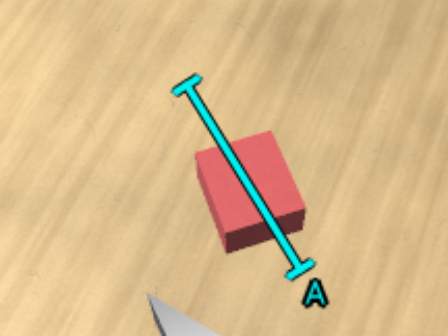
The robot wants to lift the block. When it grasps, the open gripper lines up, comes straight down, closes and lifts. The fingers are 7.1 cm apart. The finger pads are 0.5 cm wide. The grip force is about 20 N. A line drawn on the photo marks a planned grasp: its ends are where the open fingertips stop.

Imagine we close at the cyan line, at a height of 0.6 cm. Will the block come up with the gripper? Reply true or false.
true
